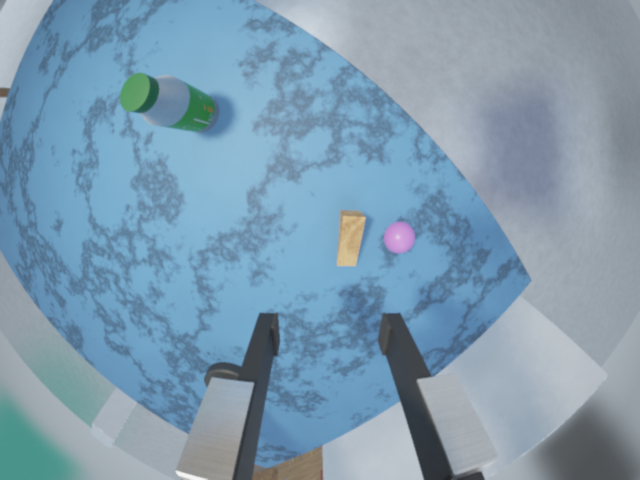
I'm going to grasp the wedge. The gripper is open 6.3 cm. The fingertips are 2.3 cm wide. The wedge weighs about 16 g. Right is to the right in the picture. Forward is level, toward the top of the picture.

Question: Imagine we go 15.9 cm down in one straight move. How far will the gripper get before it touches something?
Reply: About 13.4 cm
